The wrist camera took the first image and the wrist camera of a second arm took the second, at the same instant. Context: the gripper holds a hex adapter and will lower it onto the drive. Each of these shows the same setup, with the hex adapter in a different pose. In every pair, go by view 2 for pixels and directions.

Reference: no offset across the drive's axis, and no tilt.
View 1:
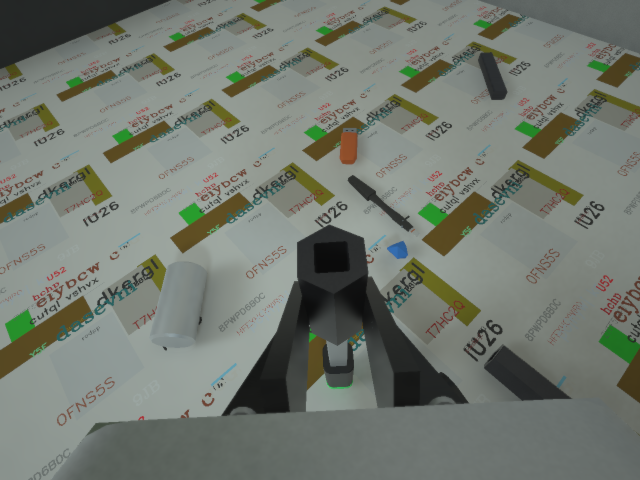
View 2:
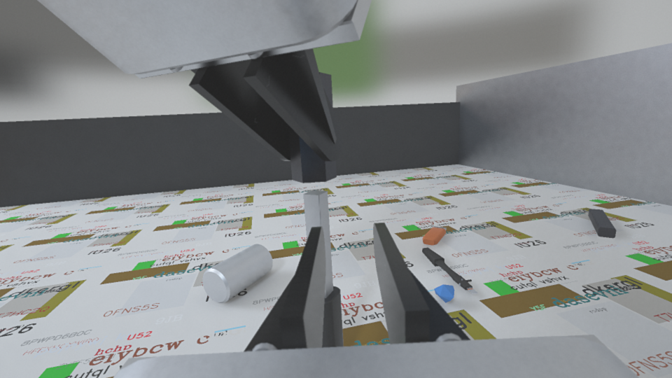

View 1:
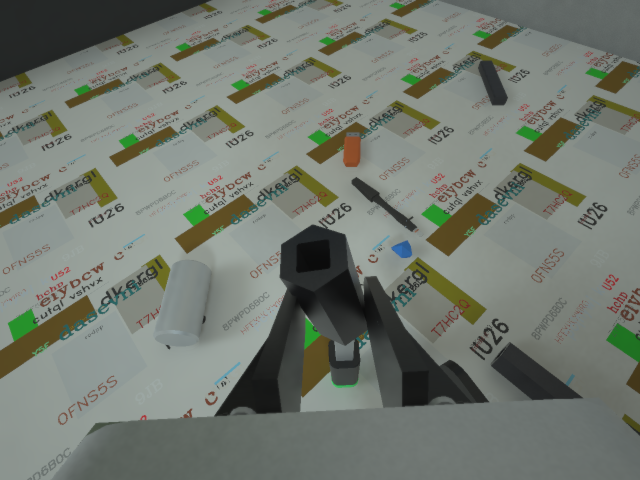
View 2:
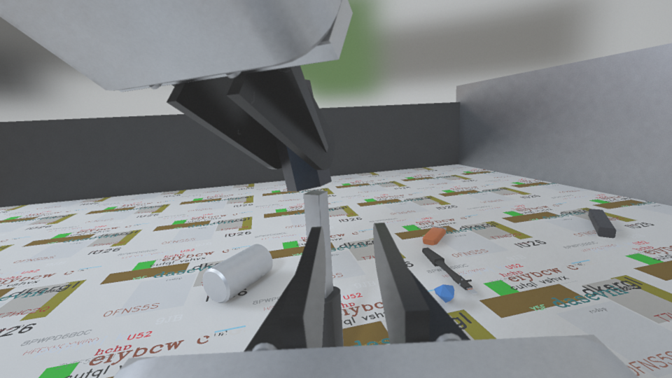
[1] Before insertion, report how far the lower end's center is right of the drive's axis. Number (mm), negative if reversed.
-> -2.7
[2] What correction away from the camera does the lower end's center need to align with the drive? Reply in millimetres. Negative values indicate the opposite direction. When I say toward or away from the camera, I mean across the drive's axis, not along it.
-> 3.8
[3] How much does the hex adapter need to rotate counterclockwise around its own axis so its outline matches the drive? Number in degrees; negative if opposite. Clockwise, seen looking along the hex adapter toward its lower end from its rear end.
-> 0.7
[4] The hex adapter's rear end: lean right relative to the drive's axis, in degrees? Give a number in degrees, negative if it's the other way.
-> -8.6
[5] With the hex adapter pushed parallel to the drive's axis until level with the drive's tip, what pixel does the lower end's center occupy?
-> (310, 194)

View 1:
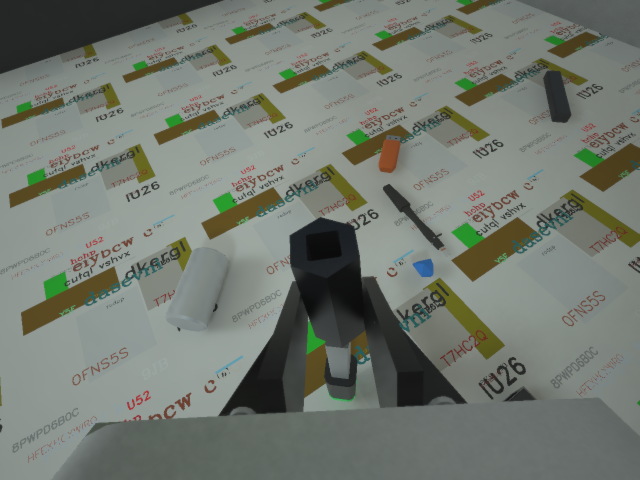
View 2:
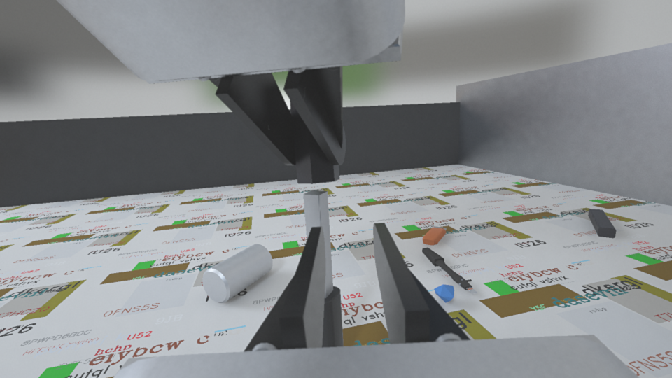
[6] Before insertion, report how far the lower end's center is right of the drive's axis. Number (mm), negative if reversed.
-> 2.3
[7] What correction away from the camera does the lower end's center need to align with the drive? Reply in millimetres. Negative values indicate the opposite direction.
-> -3.8
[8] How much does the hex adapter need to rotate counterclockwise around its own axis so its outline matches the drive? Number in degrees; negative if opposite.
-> -12.8
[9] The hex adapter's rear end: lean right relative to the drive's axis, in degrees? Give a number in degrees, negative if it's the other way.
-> -1.3
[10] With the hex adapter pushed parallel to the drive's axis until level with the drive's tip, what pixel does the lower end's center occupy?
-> (319, 190)

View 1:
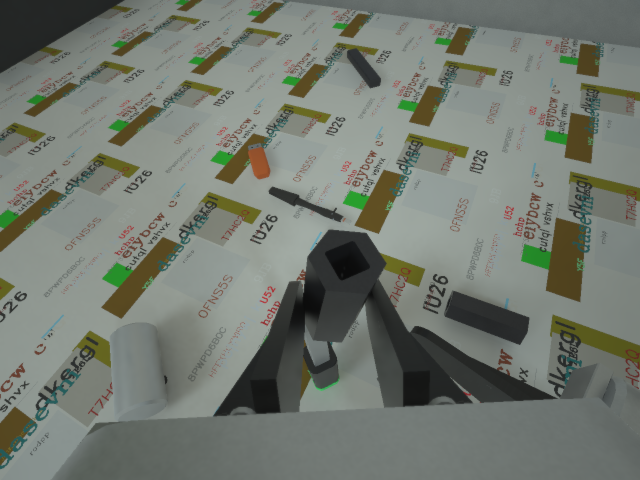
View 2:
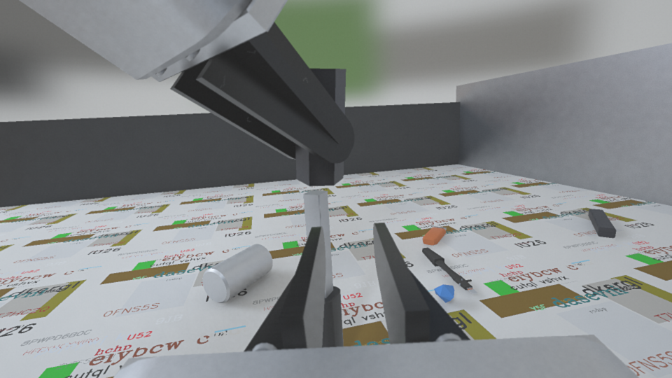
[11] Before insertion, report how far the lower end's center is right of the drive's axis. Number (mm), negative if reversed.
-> 2.8
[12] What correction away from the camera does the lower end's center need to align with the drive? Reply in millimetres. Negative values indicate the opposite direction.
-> 8.3
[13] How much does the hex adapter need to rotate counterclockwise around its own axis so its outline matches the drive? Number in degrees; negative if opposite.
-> -2.9
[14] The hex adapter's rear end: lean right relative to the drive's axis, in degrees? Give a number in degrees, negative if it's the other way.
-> 3.2
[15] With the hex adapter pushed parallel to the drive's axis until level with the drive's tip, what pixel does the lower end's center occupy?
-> (321, 196)

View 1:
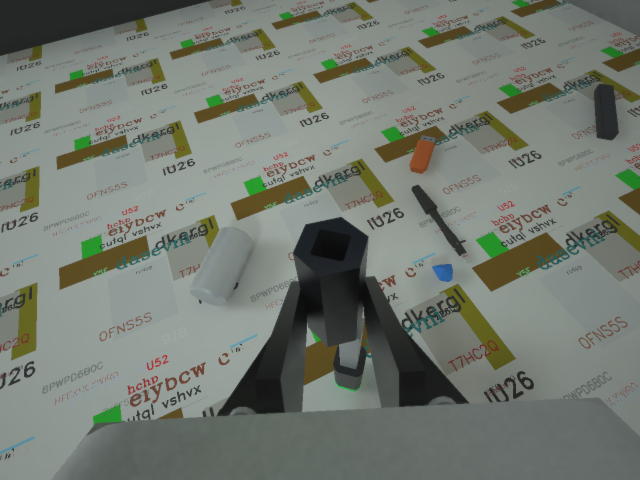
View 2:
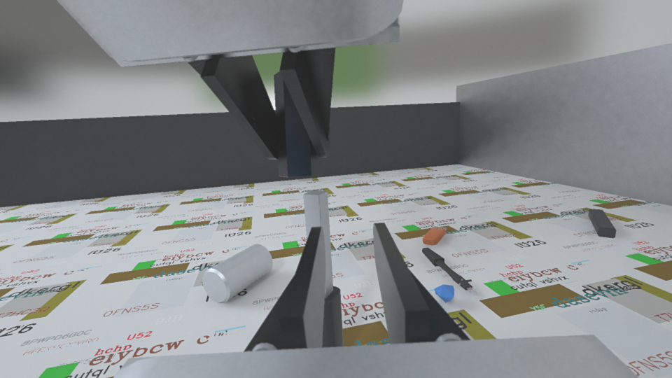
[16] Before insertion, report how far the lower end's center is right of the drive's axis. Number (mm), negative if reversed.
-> -6.6
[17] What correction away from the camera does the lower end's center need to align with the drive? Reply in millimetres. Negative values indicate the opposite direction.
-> -1.1
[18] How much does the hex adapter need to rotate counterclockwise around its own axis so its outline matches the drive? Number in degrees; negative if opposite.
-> 1.6
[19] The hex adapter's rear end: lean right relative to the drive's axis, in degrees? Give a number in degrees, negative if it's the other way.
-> 1.7
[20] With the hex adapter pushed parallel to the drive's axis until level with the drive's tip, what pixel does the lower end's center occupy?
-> (302, 193)

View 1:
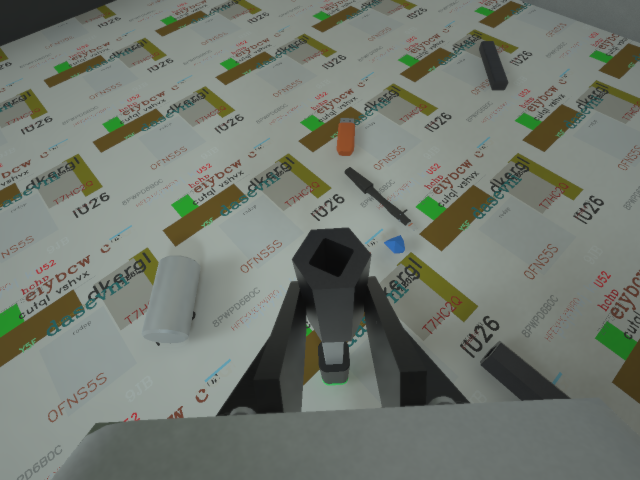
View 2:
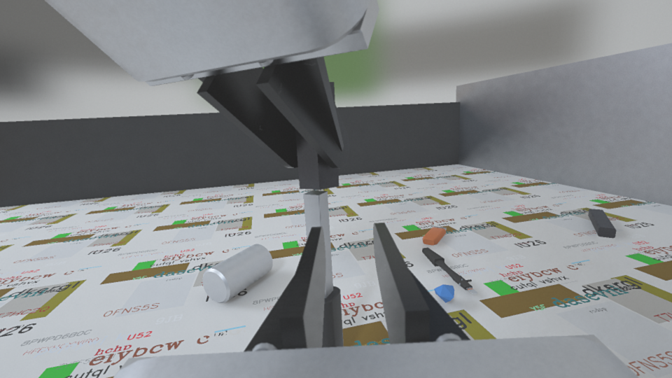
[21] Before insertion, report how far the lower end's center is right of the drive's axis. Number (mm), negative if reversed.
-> 2.2
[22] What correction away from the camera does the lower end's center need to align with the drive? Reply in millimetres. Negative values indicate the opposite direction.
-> -0.5
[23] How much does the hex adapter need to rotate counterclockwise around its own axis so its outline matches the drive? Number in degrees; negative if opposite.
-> 30.4
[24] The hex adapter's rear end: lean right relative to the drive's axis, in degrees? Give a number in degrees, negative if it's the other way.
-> 0.4
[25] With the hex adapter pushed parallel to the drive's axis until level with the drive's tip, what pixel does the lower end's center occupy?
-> (319, 192)
